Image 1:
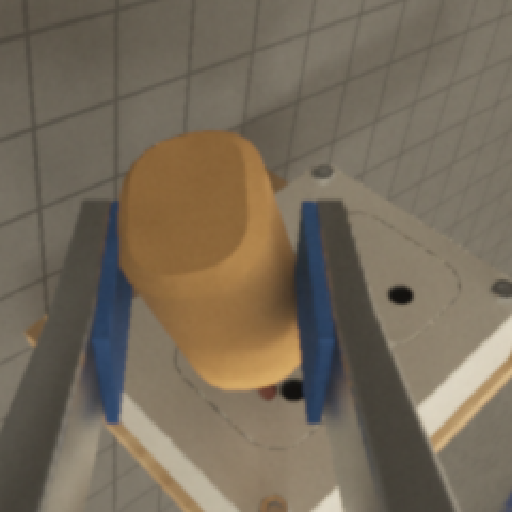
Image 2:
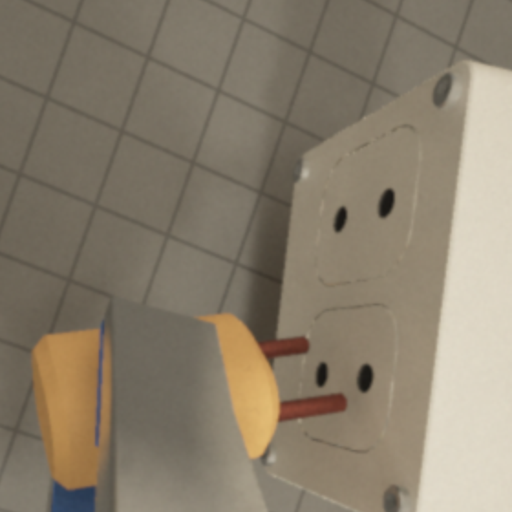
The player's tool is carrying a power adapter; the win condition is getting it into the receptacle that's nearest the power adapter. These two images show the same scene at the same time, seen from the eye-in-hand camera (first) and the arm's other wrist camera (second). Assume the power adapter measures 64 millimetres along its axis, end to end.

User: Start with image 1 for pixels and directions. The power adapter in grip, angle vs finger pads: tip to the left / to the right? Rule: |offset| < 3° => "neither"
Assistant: right
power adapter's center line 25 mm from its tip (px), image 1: (241, 305)

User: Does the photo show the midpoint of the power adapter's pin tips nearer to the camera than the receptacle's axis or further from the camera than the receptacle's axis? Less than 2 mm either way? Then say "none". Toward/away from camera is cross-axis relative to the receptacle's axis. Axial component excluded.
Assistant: none
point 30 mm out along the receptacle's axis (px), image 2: (218, 362)
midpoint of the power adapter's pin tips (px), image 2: (324, 372)
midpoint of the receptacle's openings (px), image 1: (264, 364)
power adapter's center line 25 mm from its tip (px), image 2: (221, 387)

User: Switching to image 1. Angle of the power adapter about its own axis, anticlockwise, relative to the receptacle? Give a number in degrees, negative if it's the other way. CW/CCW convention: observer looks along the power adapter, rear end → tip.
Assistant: -41.6

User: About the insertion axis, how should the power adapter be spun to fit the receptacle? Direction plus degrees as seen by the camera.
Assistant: CCW 41.6°
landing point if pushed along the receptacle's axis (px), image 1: (266, 363)

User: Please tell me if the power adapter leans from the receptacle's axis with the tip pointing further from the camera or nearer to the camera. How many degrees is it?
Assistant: 9.4° further

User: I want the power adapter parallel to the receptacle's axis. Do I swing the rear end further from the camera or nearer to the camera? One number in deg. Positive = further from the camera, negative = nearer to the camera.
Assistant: 9.4
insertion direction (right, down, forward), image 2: [0.97, 0.10, 0.22]

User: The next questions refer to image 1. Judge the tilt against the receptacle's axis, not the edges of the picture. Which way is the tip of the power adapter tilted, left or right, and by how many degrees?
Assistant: Right, 9.8 degrees

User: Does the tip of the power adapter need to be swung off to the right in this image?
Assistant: No.
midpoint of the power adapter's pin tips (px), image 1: (265, 352)
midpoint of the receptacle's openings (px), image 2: (342, 376)
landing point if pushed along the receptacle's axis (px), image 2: (342, 374)

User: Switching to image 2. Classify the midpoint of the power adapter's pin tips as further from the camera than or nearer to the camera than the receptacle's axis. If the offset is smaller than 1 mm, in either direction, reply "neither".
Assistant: neither
